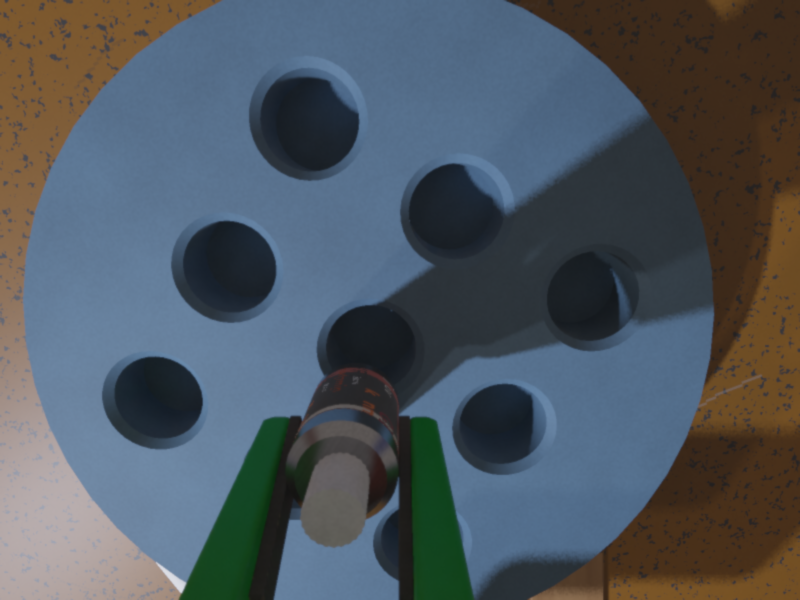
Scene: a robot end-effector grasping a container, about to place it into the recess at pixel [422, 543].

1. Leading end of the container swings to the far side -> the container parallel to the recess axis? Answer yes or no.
no
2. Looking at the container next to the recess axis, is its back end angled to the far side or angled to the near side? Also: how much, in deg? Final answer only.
near side, 2°
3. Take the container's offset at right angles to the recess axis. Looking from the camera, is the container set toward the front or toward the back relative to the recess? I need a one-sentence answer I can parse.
It is set toward the front.
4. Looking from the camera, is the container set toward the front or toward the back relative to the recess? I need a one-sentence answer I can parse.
It is set toward the front.
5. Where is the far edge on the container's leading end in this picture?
x=356, y=432
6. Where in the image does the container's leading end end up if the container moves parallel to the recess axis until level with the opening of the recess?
x=357, y=397
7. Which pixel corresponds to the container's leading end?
x=356, y=400
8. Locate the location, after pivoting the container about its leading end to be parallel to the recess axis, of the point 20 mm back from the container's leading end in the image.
x=349, y=440
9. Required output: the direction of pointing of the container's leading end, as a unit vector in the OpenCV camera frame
[0.00, -0.20, 0.98]
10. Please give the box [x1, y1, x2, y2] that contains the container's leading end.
[323, 368, 390, 432]
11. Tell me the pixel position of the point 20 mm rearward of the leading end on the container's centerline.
x=349, y=437
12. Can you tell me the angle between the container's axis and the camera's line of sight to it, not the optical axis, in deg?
22°
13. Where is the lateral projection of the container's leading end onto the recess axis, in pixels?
x=422, y=549
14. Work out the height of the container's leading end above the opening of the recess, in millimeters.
2 mm
